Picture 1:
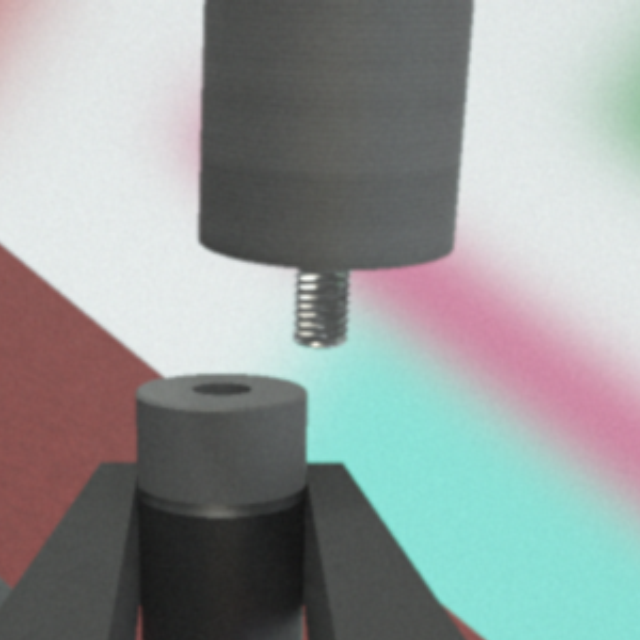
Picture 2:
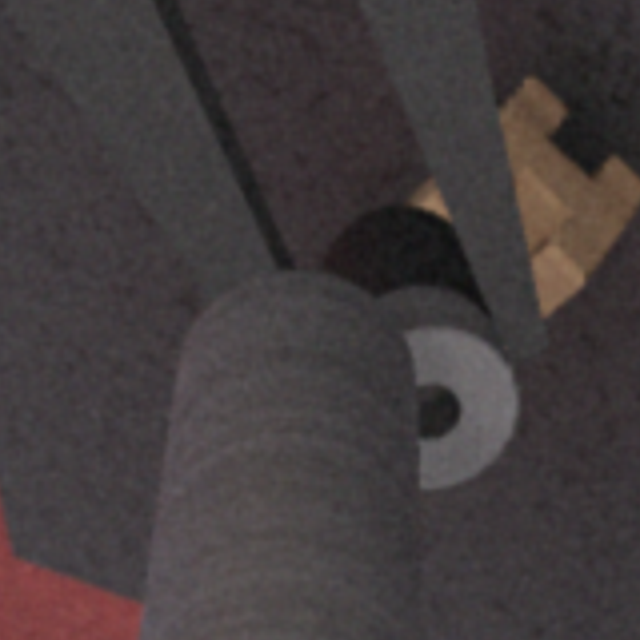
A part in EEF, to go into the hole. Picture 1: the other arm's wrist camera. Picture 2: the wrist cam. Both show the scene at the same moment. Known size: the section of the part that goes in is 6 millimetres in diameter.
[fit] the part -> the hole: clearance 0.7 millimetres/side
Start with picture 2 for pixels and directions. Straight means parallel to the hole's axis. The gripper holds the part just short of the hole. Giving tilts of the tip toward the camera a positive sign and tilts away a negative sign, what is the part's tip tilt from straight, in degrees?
-7°
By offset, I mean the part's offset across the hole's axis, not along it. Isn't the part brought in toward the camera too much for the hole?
Yes
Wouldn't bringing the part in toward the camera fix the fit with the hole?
No
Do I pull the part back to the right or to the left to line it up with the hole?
right
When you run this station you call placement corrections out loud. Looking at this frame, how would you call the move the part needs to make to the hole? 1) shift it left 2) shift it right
2
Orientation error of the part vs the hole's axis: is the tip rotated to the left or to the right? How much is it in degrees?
3° right
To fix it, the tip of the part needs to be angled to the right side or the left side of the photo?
It needs to be angled to the left side.
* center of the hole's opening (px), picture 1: (221, 389)
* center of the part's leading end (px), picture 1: (319, 340)
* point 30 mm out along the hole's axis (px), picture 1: (221, 125)
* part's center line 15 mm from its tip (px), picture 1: (327, 192)
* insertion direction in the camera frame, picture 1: [0.00, 0.95, 0.31]
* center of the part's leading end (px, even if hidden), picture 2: (297, 358)
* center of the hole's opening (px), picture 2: (430, 411)
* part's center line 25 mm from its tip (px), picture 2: (293, 433)
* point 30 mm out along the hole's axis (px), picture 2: (460, 534)
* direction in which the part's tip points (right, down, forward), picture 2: [0.05, -0.47, 0.88]
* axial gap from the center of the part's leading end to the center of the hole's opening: 9 mm
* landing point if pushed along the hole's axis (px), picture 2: (293, 328)
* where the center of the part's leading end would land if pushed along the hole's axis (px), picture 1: (317, 421)
